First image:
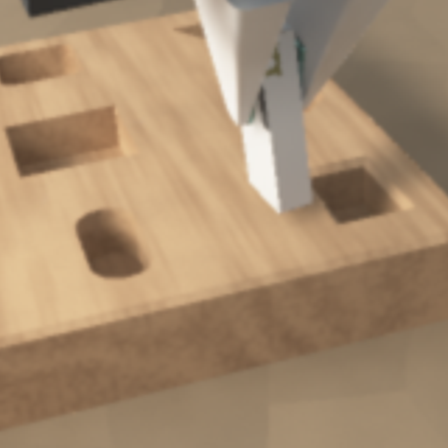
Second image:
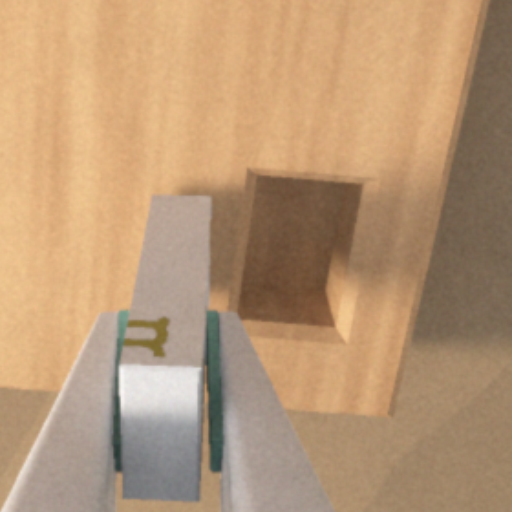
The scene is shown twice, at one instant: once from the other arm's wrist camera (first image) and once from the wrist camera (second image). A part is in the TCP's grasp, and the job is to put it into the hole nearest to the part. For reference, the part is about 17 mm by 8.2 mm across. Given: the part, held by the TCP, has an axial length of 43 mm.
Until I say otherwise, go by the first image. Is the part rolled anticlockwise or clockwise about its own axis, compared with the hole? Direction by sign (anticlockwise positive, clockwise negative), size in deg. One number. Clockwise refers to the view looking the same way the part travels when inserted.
5
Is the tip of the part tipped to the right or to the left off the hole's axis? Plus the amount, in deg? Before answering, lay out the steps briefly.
Tip at [280, 193]
30 mm back along its center line: [265, 74]
If it were straight, that would be at [274, 73]
The difference has a component of 8.5 px to the left
At about 4.62 px/mm, that's 8.5 / 4.62 = 1.8 mm
Its tail end leans asin(1.8 / 30) = 3° that way, so its tip points to the right
Answer: 3° right
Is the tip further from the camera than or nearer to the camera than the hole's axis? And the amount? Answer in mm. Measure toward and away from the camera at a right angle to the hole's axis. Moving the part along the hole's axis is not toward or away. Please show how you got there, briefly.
The first image: tip at [280, 193], hole at [353, 188]
The second image: tip at [181, 248], hole at [299, 259]
Let g be the gap along the axis, d the offset away from the first image's camera, and s the offset to the right in the first image
s ≈ -16.8 mm
In the first image it looks -0.8 mm out along the axis: 0.87 g + 0.5 d + 0.02 s = -0.8
In the second image it looks -5.5 mm out along the axis: 0.49 g - 0.66 d + 0.57 s = -5.5
Solving: g = 2.1 mm, d = -4.6 mm
Answer: 4.6 mm nearer
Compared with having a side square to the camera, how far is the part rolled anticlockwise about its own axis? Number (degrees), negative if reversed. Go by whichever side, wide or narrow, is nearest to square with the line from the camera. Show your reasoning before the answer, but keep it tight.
Across its tip, its midline runs from [264, 198] to [296, 188]
Square to the camera, that would run from [263, 195] to [298, 191]
So it's rolled about 21° anticlockwise
Answer: 21
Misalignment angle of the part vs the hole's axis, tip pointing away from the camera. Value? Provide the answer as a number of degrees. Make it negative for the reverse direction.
1
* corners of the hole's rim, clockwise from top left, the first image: [304, 172], [363, 159], [404, 205], [341, 219]
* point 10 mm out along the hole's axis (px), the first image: [352, 150]
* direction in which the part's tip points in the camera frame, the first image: [0.15, 0.81, 0.56]
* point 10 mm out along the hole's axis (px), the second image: [308, 294]
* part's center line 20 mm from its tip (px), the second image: [173, 322]
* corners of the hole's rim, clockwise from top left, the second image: [258, 179], [365, 189], [337, 333], [237, 325]
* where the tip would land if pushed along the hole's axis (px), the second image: [181, 241]
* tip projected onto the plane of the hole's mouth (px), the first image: [281, 201]
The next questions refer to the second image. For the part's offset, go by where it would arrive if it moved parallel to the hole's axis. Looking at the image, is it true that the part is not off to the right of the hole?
Yes
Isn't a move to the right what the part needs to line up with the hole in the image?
Yes
